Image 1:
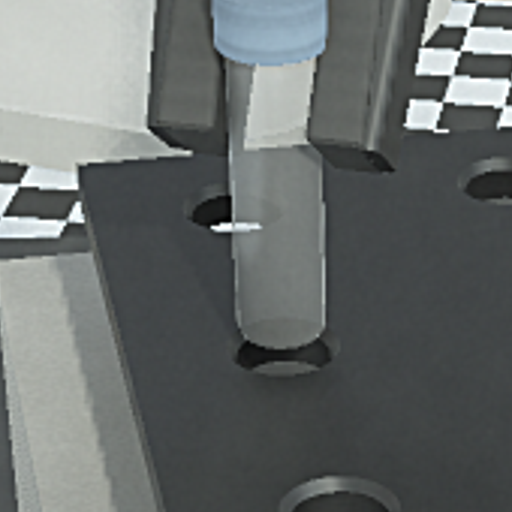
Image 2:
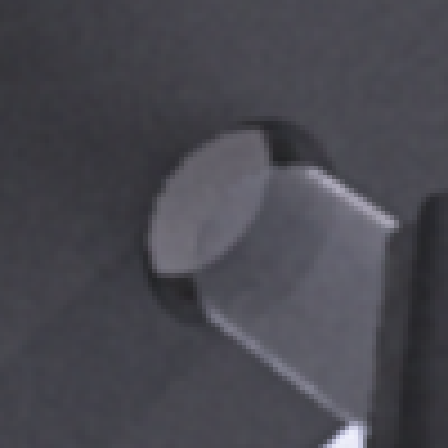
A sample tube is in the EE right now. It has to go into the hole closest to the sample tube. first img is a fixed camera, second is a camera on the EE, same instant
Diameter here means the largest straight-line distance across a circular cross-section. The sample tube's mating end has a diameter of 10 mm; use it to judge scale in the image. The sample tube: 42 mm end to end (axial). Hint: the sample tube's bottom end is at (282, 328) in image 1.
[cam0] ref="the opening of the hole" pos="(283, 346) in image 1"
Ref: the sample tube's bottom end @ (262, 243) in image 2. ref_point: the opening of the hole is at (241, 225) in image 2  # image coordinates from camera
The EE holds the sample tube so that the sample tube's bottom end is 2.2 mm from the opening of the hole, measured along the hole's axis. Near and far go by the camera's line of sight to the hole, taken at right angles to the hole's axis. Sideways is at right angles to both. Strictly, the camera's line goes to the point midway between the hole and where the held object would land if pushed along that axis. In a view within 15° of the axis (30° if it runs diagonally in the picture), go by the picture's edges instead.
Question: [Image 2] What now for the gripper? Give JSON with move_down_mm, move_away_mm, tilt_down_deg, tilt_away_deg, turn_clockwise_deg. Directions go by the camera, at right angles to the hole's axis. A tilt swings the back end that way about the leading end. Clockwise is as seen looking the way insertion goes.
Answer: {"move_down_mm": -0.1, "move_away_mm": 0.0, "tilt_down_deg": 0, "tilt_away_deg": 0, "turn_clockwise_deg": 0}
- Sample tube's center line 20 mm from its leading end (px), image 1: (276, 170)
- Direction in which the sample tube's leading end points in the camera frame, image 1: [-0.06, 0.83, 0.56]
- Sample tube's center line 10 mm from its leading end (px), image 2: (366, 317)
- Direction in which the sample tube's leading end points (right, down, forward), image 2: [-0.62, -0.31, 0.72]
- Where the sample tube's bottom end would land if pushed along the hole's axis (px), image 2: (240, 227)
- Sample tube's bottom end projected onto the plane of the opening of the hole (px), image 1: (282, 345)
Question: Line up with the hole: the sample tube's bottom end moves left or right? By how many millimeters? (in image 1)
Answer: Right, 0.1 mm
